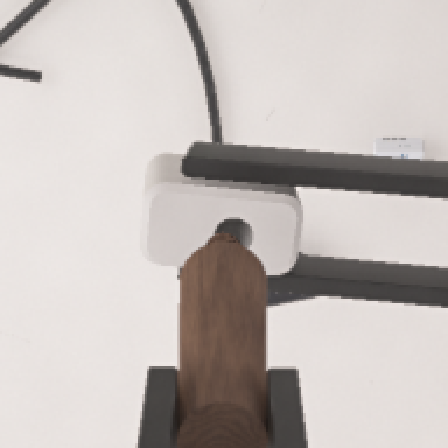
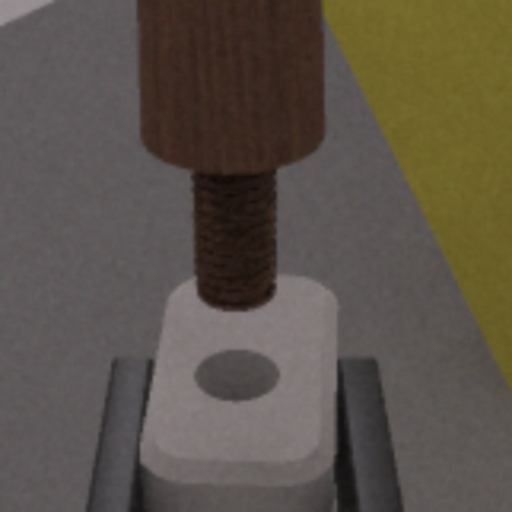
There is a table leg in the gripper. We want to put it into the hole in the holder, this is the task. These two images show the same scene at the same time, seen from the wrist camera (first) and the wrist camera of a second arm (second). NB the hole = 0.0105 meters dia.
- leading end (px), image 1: [223, 250]
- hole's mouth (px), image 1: [233, 236]
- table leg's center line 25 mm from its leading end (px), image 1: [223, 289]
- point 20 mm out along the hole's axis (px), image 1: [237, 265]
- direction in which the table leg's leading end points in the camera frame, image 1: [0.00, -0.48, 0.88]
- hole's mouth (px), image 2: [236, 374]
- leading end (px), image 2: [236, 291]
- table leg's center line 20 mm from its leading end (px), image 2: [233, 141]
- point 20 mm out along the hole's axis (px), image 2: [234, 237]
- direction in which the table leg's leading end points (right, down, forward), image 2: [0.01, 0.83, 0.55]
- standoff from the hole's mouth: 0.0103 m
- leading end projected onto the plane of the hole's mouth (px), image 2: [237, 359]
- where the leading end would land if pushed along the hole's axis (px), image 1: [221, 236]

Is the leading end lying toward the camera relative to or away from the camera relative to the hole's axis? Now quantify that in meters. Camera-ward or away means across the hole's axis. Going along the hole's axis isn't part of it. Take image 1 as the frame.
0.0006 m toward

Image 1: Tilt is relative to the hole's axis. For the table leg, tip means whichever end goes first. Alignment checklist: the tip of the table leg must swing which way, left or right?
left

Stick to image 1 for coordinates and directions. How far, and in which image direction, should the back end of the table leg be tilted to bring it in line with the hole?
2° to the right

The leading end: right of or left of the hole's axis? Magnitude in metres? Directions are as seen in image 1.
0.0030 m left

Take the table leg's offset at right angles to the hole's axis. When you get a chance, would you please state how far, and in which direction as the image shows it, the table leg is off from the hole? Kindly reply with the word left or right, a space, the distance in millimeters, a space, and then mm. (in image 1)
left 3.0 mm

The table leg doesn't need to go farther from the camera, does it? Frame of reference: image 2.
No, it doesn't.

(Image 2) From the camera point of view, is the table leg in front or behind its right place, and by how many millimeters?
Behind, 3.1 mm
